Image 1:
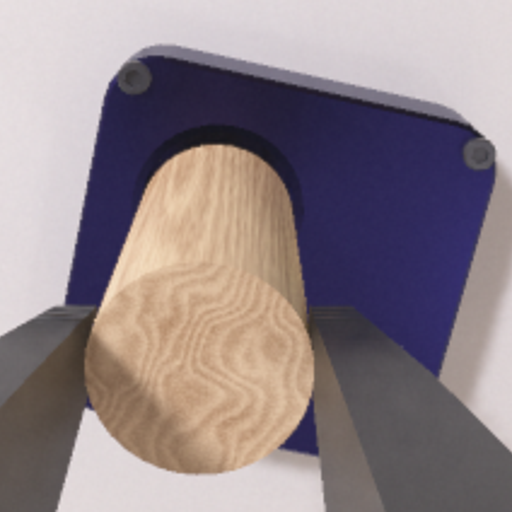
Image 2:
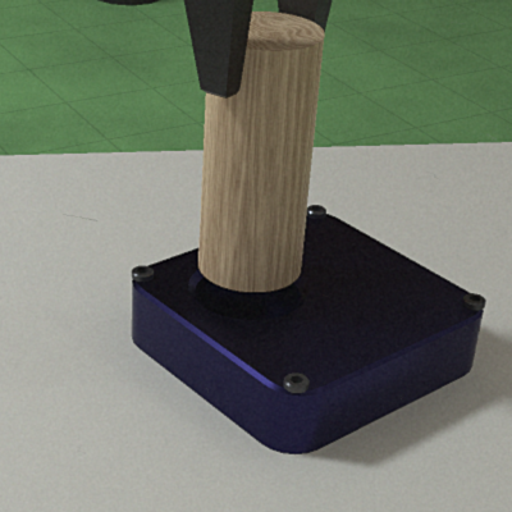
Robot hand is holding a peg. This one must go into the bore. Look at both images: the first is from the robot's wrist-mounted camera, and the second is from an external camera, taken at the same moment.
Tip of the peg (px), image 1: (216, 219)
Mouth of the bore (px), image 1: (217, 209)
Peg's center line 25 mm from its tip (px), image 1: (212, 258)
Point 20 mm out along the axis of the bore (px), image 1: (214, 237)
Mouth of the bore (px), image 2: (248, 287)
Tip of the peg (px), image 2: (249, 265)
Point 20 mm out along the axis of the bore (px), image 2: (252, 229)
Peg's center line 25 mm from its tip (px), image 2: (255, 190)
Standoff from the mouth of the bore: 7.8 mm
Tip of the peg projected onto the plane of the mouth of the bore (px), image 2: (248, 287)
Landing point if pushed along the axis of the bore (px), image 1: (217, 208)

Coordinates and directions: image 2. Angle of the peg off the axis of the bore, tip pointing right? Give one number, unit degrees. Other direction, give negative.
0
